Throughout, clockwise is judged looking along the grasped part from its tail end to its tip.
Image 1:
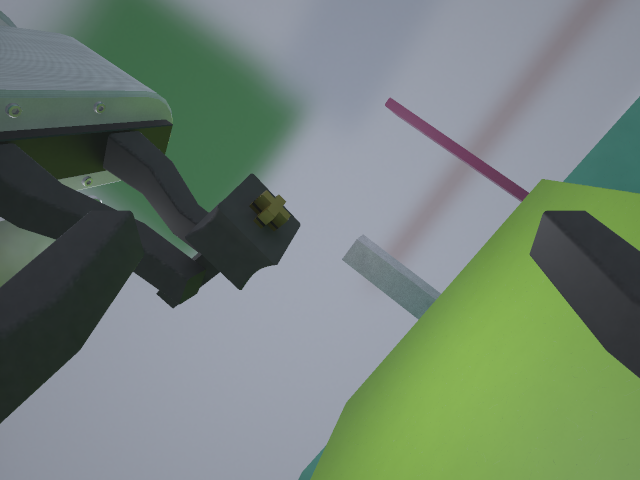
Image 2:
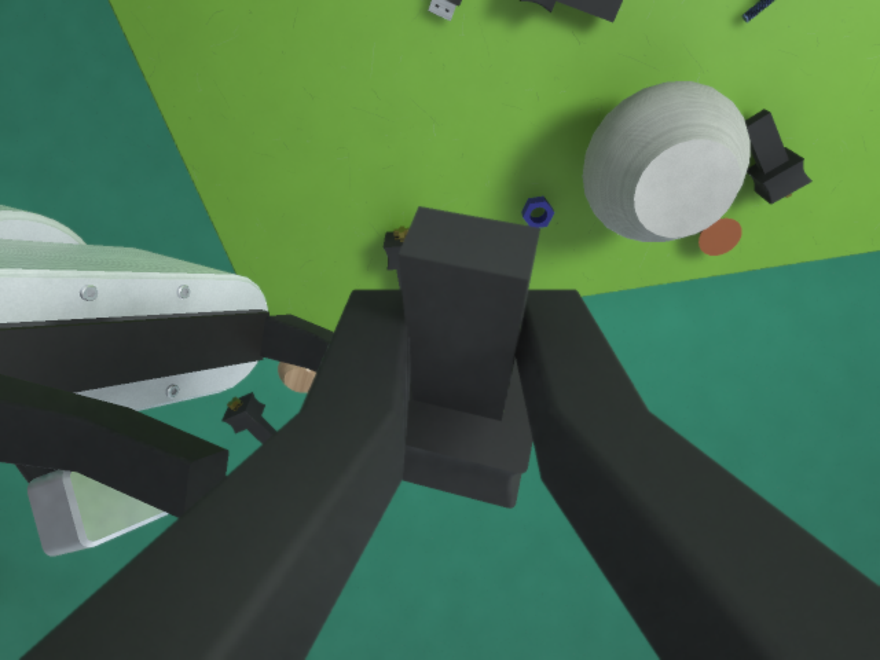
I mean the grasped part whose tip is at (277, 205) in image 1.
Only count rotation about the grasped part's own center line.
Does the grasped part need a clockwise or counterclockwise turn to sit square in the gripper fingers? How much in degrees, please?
Counterclockwise, 15 degrees

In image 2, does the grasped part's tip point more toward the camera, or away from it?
Away

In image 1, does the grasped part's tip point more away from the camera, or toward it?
Toward
